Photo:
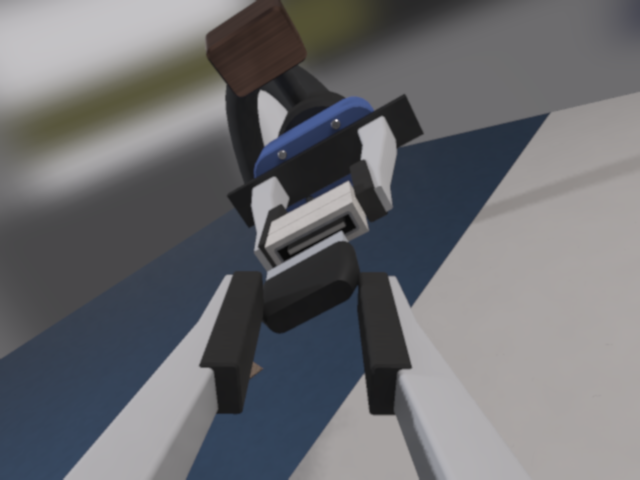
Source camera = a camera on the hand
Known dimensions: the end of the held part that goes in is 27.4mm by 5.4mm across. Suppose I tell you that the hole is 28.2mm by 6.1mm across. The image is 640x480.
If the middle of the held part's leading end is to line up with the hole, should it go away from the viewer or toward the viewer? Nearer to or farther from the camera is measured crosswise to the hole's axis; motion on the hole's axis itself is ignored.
toward
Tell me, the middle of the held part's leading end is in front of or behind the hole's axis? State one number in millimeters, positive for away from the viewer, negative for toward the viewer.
1
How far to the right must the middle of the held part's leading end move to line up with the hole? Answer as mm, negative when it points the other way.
2
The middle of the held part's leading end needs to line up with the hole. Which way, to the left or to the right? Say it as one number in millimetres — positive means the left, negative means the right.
-2
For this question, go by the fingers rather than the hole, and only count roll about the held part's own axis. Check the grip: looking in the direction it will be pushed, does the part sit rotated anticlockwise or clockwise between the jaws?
It sits rotated anticlockwise between the jaws.
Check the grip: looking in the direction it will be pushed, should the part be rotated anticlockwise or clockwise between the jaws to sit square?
It should be rotated clockwise between the jaws.
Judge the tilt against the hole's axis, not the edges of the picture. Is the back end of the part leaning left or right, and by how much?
Right, 2°
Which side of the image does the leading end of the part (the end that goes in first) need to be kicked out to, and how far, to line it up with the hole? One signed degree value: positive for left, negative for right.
-2°
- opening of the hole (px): (316, 239)
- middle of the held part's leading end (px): (308, 257)
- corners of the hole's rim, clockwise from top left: (276, 250), (348, 213), (357, 228), (285, 264)
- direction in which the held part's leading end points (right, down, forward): [-0.03, -0.40, 0.92]
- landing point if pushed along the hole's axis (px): (309, 242)
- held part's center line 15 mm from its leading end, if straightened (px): (306, 281)
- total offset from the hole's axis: 3 mm
